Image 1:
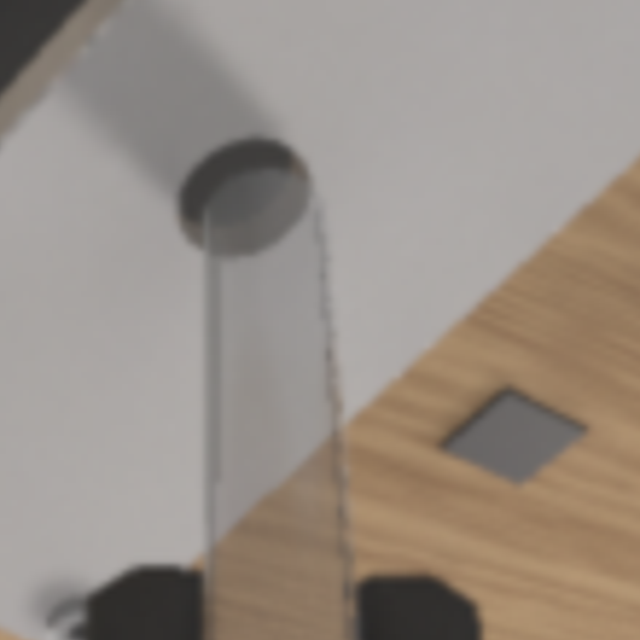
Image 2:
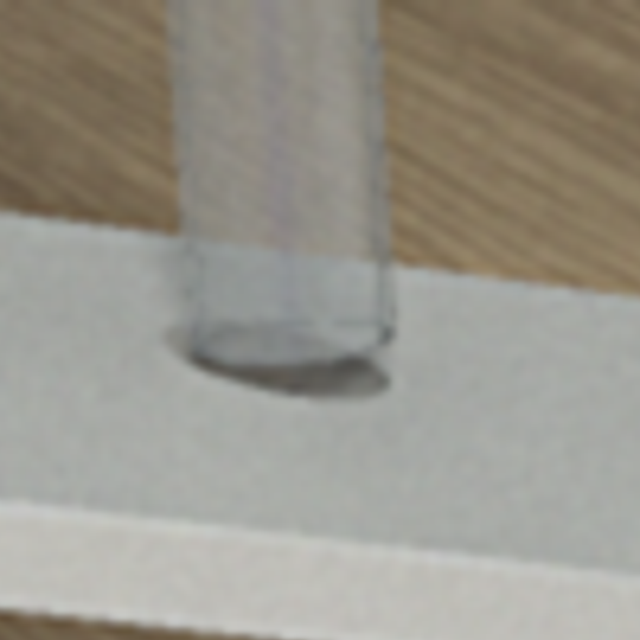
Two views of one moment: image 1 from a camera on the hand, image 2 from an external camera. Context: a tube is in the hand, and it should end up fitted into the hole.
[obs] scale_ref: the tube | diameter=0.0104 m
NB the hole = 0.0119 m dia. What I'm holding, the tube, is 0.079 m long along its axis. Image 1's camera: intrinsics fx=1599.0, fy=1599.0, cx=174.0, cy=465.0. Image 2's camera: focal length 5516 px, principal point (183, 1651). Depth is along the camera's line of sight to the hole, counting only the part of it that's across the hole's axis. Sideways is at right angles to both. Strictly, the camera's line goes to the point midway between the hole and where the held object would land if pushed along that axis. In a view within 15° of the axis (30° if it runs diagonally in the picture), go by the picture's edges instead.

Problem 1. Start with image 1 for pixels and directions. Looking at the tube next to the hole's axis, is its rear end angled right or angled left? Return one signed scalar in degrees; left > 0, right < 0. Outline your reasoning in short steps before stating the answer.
Leading end at (265, 219)
30 mm back along its center line: (276, 484)
If it were straight, that would be at (389, 451)
The difference has a component of 115.7 px left
At about 14.04 px/mm, that's 115.7 / 14.04 = 8.2 mm
Its rear end leans asin(8.2 / 30) = 16° that way, so its leading end points right
Answer: 16

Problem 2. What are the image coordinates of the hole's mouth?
(244, 199)

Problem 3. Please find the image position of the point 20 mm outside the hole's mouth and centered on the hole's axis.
(319, 342)

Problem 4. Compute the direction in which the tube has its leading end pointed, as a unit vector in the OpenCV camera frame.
[0.01, -0.74, 0.68]

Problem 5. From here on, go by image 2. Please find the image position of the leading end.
(294, 341)

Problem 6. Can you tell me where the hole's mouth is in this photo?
(276, 359)

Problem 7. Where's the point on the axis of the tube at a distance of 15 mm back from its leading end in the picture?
(273, 36)

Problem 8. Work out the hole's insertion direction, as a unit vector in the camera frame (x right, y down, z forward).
[-0.19, 0.85, 0.48]

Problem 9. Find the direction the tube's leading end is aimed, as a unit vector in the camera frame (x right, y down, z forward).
[0.08, 0.90, 0.42]

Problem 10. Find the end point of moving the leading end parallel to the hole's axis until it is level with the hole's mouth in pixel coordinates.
(287, 372)

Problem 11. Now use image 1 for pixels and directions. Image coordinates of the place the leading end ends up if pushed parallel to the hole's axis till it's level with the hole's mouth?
(260, 209)
